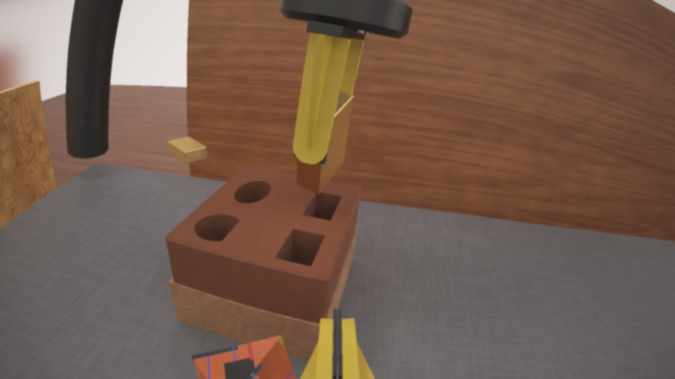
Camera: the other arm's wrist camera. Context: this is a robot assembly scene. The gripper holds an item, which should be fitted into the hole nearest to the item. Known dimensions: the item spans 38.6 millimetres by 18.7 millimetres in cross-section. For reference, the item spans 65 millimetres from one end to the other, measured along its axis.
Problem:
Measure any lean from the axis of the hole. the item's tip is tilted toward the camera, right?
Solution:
no
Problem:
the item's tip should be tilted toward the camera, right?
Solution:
yes
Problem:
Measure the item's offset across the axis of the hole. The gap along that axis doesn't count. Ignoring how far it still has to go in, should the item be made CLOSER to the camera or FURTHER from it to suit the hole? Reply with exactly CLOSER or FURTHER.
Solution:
CLOSER
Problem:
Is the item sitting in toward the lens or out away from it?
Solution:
out
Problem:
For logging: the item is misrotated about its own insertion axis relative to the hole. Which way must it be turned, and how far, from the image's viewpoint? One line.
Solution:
counterclockwise 14 degrees
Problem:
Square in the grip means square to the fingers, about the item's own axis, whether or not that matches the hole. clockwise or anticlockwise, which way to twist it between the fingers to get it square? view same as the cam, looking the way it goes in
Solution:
anticlockwise
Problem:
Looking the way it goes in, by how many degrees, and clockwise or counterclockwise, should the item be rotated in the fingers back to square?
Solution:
It should be rotated 12° counterclockwise back to square.
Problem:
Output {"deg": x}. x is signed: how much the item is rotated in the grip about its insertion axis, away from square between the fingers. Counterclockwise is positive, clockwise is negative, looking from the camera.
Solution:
{"deg": -12}
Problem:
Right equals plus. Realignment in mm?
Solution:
4 mm
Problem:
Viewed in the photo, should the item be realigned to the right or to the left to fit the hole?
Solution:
Right
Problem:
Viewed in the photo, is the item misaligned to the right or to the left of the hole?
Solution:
Left
